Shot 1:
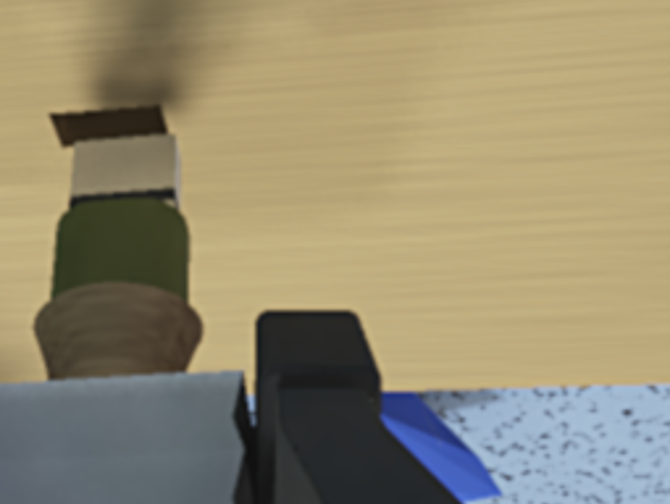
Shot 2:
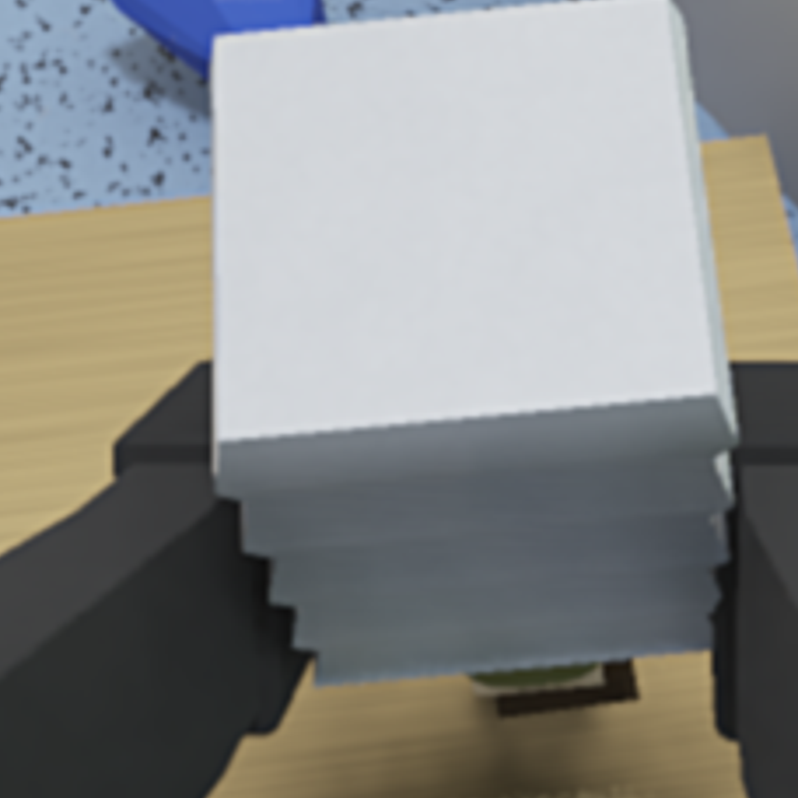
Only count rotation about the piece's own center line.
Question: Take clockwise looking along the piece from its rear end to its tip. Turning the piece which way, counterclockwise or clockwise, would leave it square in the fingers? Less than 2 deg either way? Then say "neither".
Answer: Clockwise
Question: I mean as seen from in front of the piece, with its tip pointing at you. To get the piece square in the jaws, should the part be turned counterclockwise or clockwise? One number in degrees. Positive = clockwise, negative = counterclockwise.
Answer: -6
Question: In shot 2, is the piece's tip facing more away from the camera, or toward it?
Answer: Away
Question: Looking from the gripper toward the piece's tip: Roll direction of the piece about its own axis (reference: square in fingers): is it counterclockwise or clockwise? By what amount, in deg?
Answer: Counterclockwise, 6 deg
